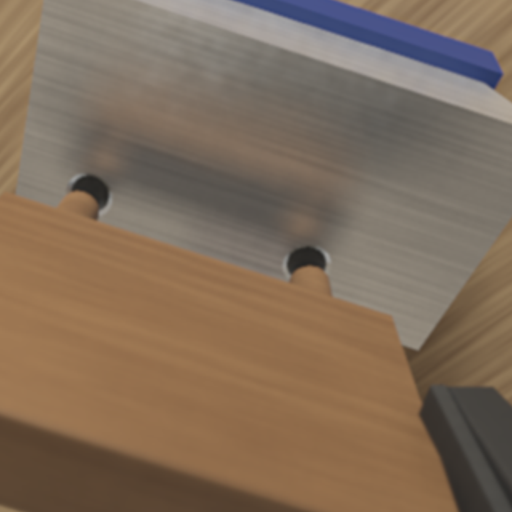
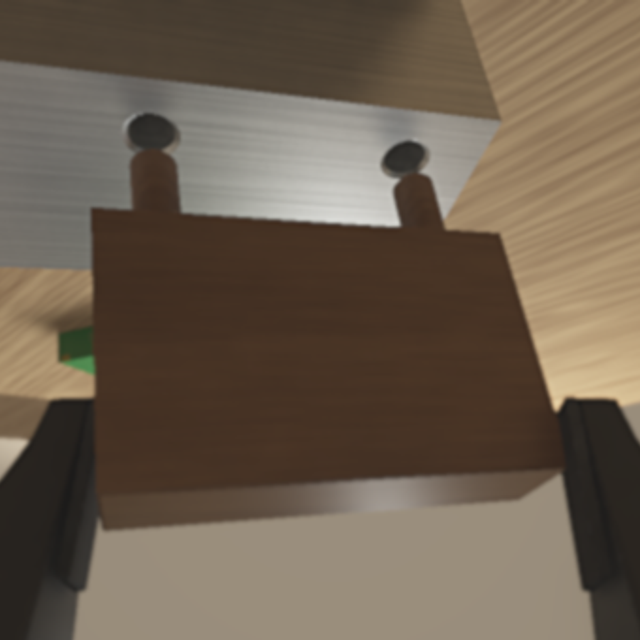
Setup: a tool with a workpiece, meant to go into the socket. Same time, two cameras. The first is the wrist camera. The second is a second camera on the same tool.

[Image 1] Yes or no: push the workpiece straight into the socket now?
Yes. It's lined up and straight, so push it straight in.
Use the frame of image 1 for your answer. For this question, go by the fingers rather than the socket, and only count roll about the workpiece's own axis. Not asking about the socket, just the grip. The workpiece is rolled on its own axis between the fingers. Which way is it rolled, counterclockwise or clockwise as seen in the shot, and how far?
Clockwise, 15°
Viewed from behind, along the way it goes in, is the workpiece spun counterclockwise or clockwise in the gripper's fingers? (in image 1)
clockwise
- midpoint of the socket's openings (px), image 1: (198, 230)
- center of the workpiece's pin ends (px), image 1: (195, 245)
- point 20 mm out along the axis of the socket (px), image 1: (186, 285)
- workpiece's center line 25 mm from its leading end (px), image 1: (178, 324)
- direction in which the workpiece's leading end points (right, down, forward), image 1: [0.15, -0.53, 0.83]
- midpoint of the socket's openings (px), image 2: (285, 148)
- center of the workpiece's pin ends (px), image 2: (290, 175)
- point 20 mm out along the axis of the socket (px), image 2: (301, 243)
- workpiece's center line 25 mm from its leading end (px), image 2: (311, 301)
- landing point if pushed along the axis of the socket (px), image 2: (285, 148)
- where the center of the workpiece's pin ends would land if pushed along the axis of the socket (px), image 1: (198, 231)
